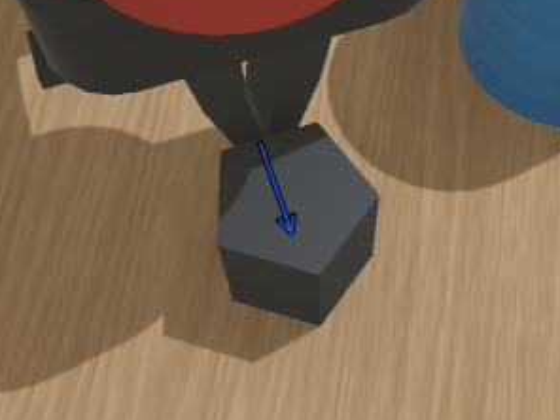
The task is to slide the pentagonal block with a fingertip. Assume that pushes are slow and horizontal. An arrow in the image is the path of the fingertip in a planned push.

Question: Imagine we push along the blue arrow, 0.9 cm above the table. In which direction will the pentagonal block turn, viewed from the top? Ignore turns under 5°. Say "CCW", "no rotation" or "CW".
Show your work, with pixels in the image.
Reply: The push goes from [260, 143] to [291, 231].
In the image, it goes mostly down.
The center of mass is at [293, 228]. Projected to the push's height, it's at [294, 245].
The push's line passes through the center of mass.
Pushing down, through the center of mass, slides it with almost no turn.
Answer: no rotation
